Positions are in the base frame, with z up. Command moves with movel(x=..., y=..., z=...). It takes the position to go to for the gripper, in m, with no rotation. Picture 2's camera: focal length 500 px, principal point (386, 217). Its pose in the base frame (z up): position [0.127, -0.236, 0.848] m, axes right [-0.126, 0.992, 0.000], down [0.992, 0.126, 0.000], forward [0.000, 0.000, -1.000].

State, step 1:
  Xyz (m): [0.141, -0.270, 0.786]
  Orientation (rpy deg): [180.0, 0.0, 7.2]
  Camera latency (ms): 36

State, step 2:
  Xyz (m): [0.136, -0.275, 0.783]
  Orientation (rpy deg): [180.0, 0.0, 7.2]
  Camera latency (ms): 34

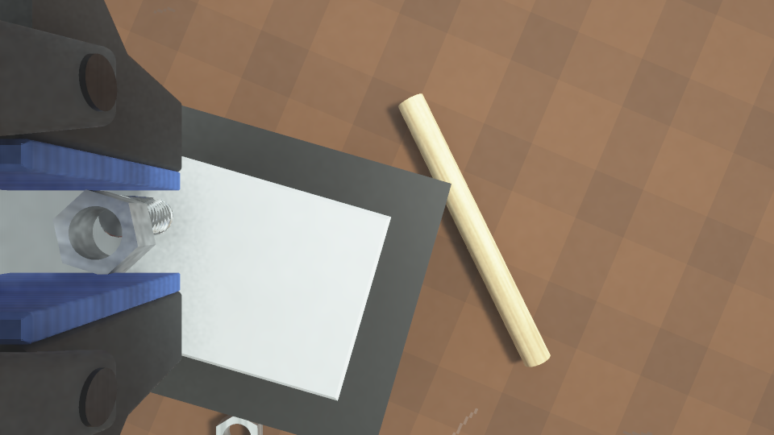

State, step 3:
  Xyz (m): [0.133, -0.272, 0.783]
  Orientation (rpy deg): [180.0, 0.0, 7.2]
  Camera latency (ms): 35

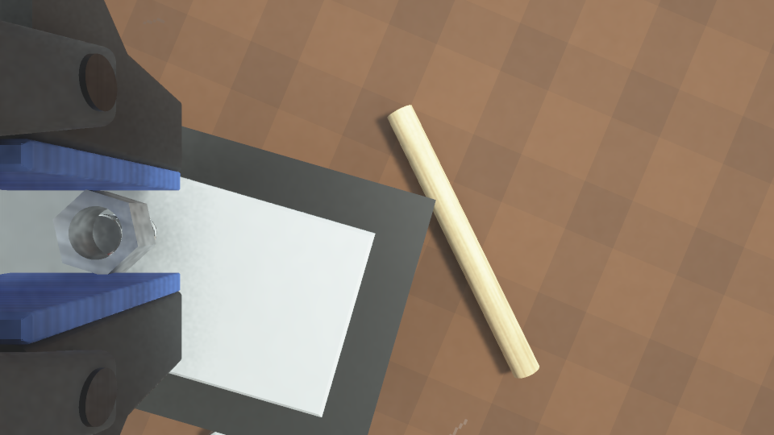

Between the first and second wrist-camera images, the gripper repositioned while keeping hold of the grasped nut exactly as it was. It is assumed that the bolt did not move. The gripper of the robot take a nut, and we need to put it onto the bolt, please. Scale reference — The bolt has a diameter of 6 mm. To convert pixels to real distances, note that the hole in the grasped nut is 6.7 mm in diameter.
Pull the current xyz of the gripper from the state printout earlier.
[0.133, -0.272, 0.783]
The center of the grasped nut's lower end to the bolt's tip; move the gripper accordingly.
movel(x=0.134, y=-0.275, z=0.782)
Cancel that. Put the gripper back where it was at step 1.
movel(x=0.141, y=-0.270, z=0.786)
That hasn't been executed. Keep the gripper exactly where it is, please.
movel(x=0.133, y=-0.272, z=0.783)
